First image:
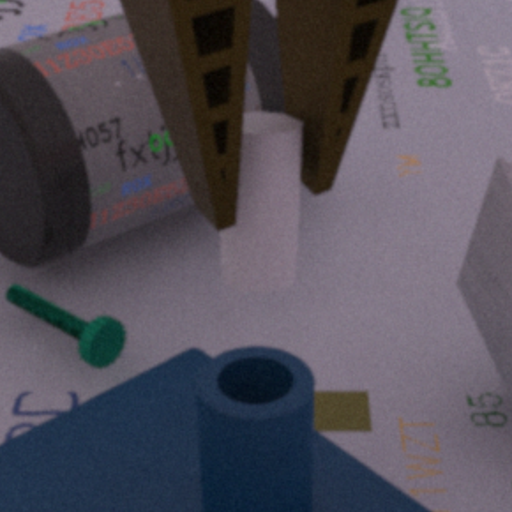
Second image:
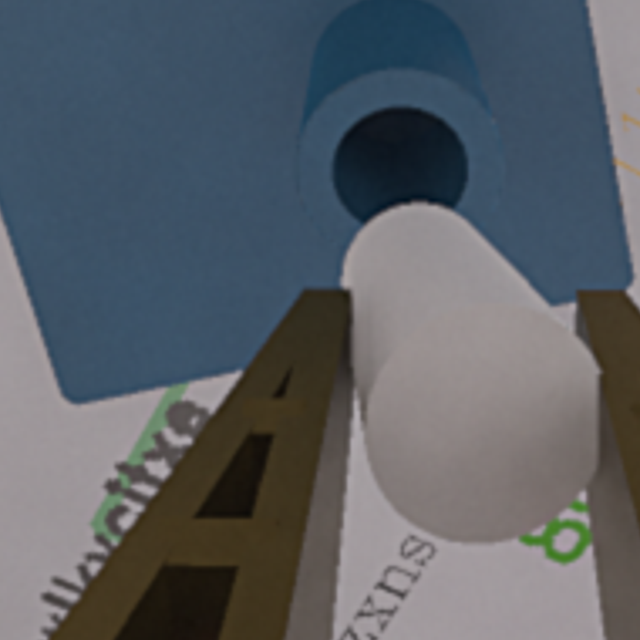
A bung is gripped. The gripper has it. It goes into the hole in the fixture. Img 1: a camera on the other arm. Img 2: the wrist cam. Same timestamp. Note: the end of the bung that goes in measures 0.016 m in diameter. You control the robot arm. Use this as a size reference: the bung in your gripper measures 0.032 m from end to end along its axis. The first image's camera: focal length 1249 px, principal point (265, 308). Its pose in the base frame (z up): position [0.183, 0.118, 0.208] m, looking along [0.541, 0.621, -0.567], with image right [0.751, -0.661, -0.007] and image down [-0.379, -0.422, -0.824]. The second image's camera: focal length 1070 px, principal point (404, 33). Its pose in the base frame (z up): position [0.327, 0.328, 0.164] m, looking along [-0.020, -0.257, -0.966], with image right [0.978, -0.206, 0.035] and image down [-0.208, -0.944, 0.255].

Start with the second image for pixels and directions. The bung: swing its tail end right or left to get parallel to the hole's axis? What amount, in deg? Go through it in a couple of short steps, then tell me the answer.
Tip at (416, 277)
30 mm back along its center line: (480, 409)
If it were straight, that would be at (436, 478)
The difference has a component of 50.3 px right
At about 14.18 px/mm, that's 50.3 / 14.18 = 3.5 mm
Its tail end leans asin(3.5 / 30) = 7° that way, so its tip points left
Answer: left, 7 degrees
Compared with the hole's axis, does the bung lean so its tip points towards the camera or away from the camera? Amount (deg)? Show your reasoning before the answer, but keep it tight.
Tip at (416, 277)
30 mm back along its center line: (480, 409)
If it were straight, that would be at (436, 478)
The difference has a component of 59.5 px towards the camera
At about 12.29 px/mm, that's 59.5 / 12.29 = 4.8 mm
Its tail end leans asin(4.8 / 30) = 9° that way, so its tip points away from the camera
Answer: away, 9 degrees
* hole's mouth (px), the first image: (255, 380)
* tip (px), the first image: (258, 279)
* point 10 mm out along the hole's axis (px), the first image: (254, 342)
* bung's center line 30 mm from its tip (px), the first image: (258, 135)
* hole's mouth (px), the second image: (400, 171)
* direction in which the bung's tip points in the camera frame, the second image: [-0.14, -0.08, 0.99]
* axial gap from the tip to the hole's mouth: 26.0 mm
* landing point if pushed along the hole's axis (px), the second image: (406, 175)
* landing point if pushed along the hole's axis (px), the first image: (260, 380)
